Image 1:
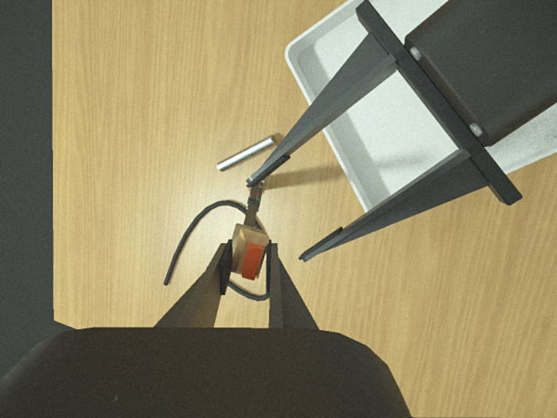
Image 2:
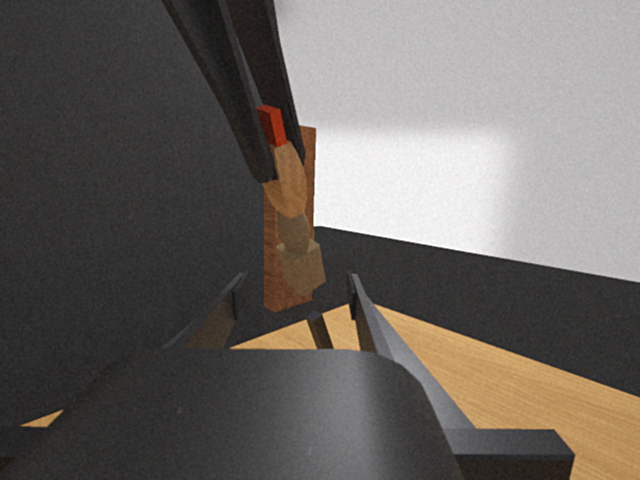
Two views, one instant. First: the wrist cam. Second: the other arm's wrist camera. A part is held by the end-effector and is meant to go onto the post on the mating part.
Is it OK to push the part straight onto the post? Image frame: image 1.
Not yet. Swing the part's back end 3° left and 16° farther from the camera, pivoting on its leading end. Roll it 4° counterclockwise, as seen from its back end. Shift the part 4.2 mm farther from the camera. Then guide it straight on.
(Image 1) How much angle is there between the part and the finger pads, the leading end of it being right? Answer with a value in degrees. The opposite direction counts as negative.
-6
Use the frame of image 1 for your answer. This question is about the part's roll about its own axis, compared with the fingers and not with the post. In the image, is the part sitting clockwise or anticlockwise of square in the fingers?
clockwise
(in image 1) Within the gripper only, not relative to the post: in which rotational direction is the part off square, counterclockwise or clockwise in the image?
Clockwise
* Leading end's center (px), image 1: (245, 239)
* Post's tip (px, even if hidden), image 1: (247, 233)
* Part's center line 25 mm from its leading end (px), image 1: (247, 244)
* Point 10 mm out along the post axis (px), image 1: (245, 238)
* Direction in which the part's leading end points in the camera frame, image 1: [-0.10, 0.00, 0.99]
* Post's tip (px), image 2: (313, 315)
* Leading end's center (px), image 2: (305, 281)
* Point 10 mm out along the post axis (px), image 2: (308, 300)
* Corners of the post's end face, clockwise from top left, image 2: (305, 317), (314, 309), (322, 314), (312, 321)
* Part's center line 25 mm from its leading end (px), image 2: (296, 241)
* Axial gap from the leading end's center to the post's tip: 22.8 mm
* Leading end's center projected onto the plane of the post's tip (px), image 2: (318, 318)
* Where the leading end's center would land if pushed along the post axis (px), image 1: (248, 226)
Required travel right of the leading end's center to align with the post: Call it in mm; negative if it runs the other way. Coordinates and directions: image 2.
-1.8
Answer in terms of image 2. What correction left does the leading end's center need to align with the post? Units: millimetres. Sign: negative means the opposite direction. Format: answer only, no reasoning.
1.8
